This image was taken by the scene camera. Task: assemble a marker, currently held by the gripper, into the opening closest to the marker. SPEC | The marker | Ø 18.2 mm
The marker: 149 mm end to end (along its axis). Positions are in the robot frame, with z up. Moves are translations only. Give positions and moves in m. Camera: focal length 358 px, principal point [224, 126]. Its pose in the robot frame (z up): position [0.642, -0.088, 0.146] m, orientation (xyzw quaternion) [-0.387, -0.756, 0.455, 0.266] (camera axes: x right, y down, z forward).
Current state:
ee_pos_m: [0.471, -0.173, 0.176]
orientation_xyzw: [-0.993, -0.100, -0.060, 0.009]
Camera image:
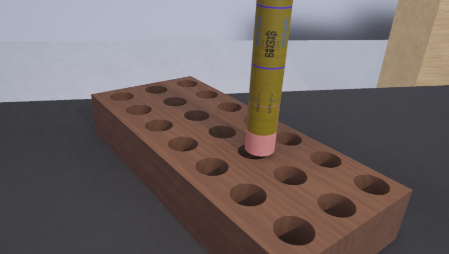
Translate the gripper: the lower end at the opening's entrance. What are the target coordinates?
[0.472, -0.177, 0.174]
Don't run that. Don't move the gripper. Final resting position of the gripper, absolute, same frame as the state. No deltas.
[0.471, -0.173, 0.176]
